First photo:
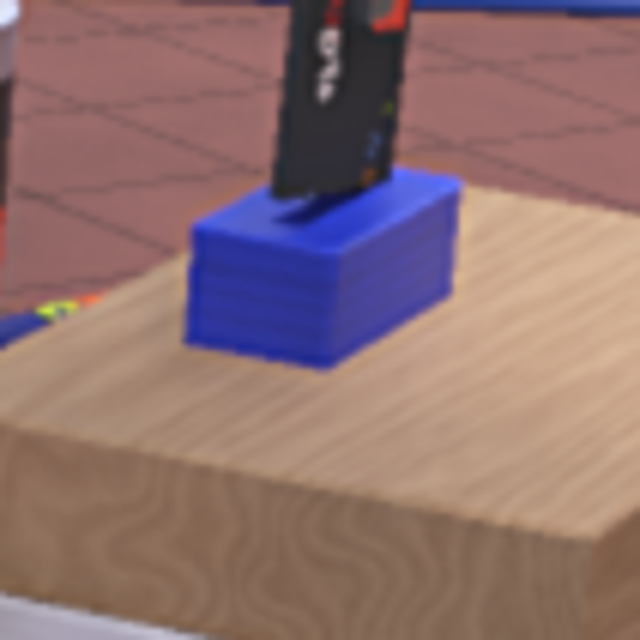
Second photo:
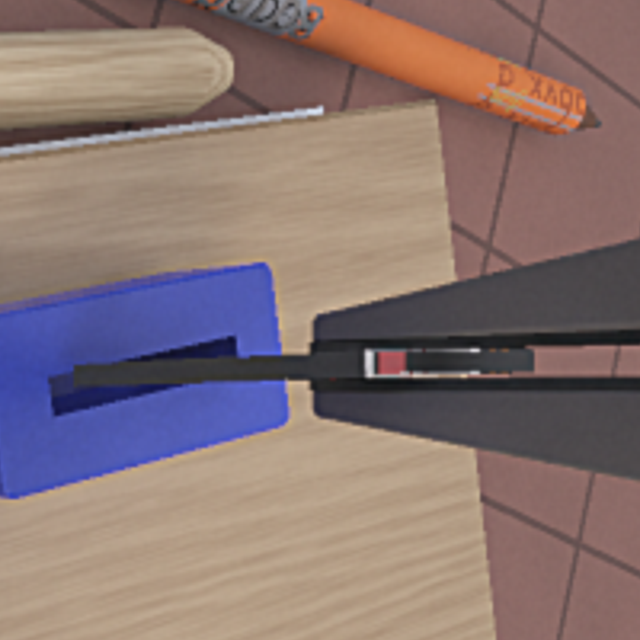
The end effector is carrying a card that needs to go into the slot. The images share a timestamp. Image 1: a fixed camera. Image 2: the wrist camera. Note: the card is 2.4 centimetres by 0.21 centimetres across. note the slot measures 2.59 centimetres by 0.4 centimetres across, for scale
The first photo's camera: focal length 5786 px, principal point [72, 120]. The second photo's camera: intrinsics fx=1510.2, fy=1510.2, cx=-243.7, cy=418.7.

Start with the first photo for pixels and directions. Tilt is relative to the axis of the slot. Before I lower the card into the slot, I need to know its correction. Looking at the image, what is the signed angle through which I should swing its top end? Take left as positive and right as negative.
2°

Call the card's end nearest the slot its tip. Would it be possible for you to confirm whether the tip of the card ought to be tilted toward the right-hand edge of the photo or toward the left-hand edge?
It ought to be tilted toward the right-hand edge.

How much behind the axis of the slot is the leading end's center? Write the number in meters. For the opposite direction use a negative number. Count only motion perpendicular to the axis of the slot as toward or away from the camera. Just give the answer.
0.0001

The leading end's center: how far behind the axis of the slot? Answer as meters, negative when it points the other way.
0.0001

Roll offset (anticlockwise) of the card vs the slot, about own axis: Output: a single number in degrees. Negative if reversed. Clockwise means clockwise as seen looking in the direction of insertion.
-9

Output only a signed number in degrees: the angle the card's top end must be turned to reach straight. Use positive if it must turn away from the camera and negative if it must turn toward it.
-4

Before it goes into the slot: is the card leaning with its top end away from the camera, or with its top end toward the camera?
away
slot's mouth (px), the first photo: [329, 201]
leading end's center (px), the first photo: [330, 191]
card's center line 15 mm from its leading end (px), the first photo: [345, 60]
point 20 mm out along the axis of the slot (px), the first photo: [344, 29]
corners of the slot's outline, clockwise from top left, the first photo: [269, 221], [355, 175], [387, 181], [303, 227]
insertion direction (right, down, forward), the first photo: [-0.07, 0.97, 0.24]
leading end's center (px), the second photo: [157, 373]
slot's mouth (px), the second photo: [148, 374]
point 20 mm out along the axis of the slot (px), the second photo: [307, 370]
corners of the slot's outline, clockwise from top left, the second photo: [47, 376], [235, 334], [240, 372], [53, 417]
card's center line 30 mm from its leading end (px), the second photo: [435, 362]
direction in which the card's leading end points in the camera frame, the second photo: [-0.56, 0.01, 0.83]
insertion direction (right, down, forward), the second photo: [-0.49, -0.01, 0.87]
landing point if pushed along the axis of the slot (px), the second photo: [149, 374]
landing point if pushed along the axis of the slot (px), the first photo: [330, 200]
